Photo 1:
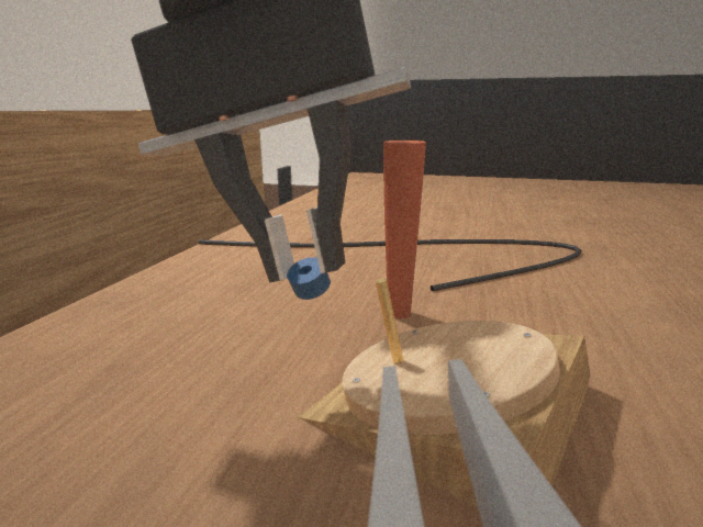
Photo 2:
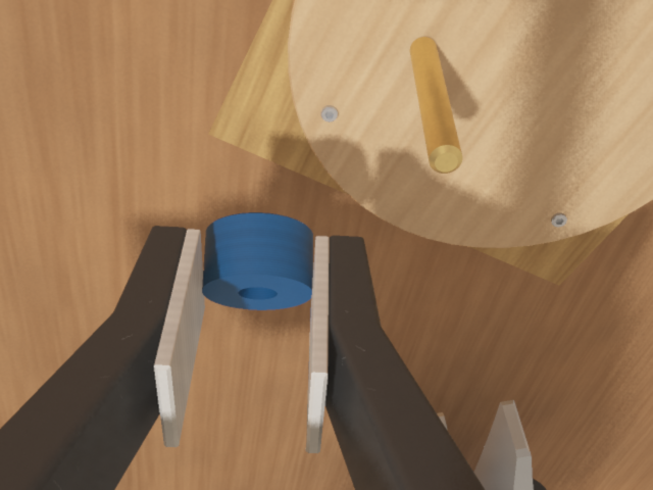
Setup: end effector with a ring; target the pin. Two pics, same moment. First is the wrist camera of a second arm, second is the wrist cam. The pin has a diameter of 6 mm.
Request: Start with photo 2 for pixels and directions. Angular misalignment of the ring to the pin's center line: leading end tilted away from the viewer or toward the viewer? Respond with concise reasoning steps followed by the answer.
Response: If it were straight, the ring would be seen about 39° from end-on
It's seen about 67° from end-on
Its tail end leans 67 - 39 = 28° away from the viewer, so its leading end points toward the viewer
Answer: toward

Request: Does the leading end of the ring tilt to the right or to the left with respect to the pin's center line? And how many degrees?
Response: right, 1 degree

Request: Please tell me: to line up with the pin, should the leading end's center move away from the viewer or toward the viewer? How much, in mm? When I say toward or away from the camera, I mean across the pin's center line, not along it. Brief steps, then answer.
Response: Photo 2: leading end at (259, 234), pin at (446, 162)
Photo 1: leading end at (312, 286), pin at (380, 279)
Let g be the gap along the axis, d the offset away from photo 2's camera, and s the offset to the right in photo 2
s ≈ -33.7 mm
In photo 2 it looks 5.4 mm out along the axis: 0.56 g + 0.81 d + 0.18 s = 5.4
In photo 1 it looks 3.9 mm out along the axis: 0.98 g - 0.22 d - 0.02 s = 3.9
Solving: g = 5.6 mm, d = 10.3 mm
Answer: toward, 10.3 mm

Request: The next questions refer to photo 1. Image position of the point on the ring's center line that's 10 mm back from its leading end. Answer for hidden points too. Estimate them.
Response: (306, 272)

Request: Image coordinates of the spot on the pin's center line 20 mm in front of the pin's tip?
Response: (372, 242)

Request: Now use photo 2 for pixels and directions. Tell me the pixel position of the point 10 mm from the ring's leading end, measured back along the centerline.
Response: (258, 286)

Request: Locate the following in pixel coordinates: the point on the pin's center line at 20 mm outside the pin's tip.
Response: (460, 232)

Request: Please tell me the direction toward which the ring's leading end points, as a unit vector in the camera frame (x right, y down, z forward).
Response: [0.00, -0.93, 0.37]

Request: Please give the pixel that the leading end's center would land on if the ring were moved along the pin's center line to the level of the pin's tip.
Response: (262, 215)

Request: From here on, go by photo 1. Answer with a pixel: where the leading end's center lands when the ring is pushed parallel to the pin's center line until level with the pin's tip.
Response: (315, 296)

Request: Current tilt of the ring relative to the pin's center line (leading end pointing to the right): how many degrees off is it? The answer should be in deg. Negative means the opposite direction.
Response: 5

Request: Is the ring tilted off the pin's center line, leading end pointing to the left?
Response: no

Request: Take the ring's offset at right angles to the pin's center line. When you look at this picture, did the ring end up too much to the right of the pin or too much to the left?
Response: left

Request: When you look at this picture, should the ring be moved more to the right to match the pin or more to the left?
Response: right
